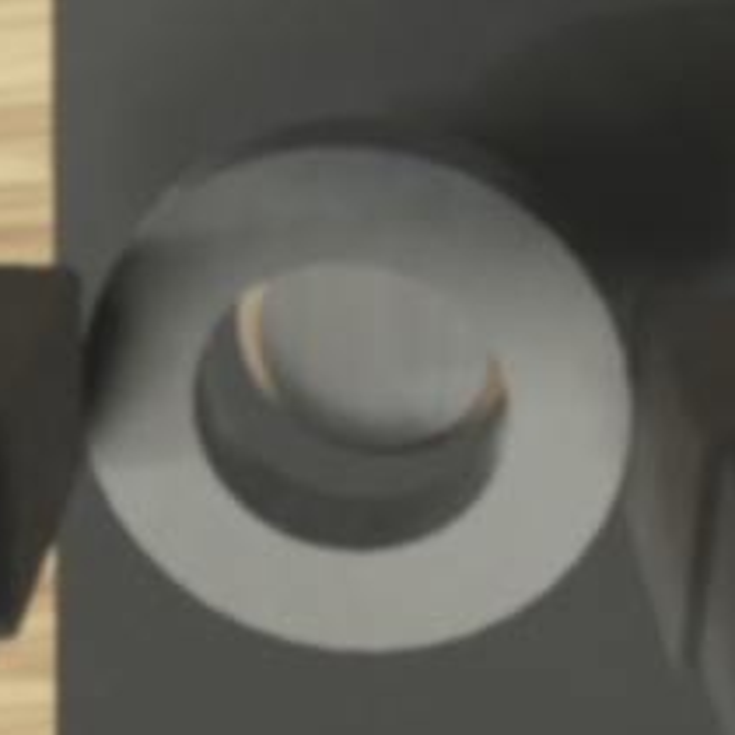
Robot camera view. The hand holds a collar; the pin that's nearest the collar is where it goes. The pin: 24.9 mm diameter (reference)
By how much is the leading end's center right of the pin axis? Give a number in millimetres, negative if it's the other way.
-0.3
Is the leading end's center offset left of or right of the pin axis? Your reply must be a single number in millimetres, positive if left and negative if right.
+0.3
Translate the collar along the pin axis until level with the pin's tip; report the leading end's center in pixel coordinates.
(364, 350)
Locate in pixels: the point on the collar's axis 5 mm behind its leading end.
(353, 391)
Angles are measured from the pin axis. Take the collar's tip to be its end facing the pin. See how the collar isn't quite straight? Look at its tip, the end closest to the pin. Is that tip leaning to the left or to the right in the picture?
Left
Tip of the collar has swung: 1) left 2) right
1
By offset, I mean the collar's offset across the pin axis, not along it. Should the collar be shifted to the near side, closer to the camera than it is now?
Yes
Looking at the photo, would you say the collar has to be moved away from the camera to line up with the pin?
No
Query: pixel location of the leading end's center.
(359, 365)
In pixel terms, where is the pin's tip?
(373, 337)
